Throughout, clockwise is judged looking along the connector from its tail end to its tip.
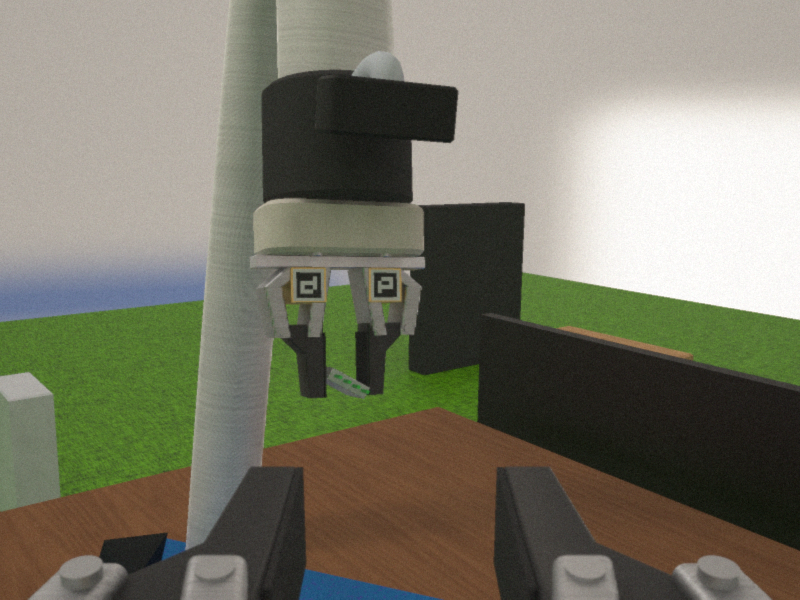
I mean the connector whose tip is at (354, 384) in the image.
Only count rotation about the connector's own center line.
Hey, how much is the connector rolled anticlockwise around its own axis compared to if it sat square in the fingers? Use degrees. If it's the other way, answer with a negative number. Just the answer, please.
30
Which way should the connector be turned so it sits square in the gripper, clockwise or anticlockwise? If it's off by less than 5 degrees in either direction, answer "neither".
clockwise
